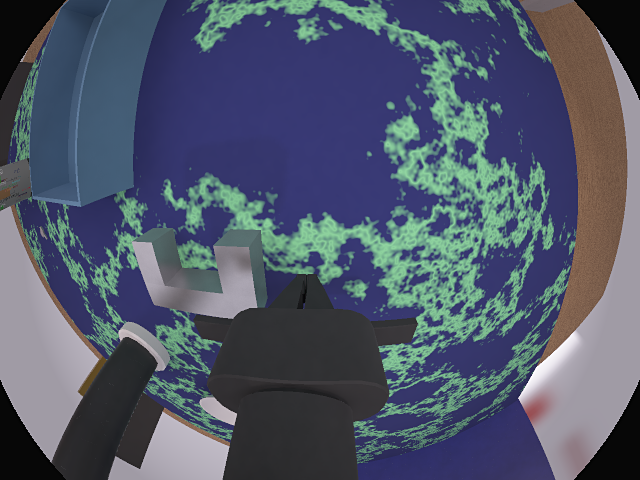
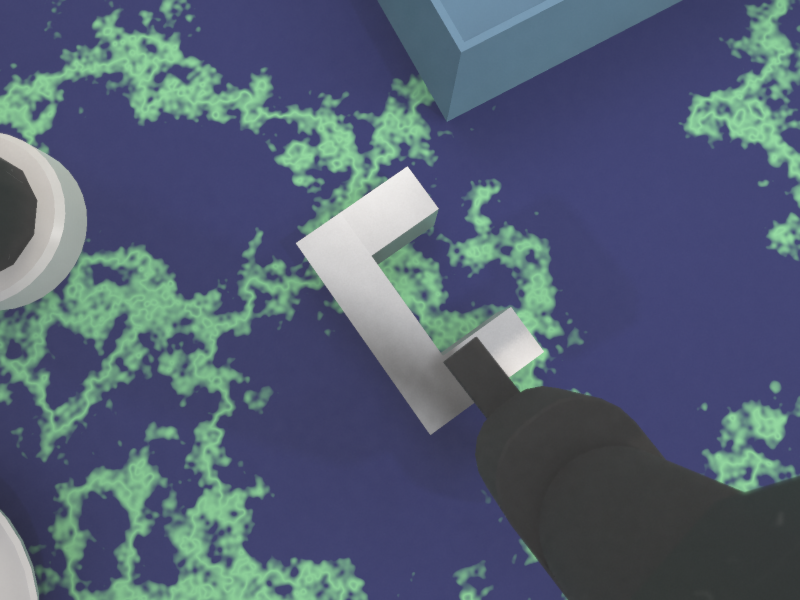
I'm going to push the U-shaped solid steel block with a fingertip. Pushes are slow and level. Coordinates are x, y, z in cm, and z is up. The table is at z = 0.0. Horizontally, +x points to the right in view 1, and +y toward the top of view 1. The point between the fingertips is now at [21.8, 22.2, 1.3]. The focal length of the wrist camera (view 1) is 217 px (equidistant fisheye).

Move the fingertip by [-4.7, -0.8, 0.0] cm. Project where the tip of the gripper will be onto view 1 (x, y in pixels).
[247, 285]

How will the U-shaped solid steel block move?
It slides along with almost no turn.
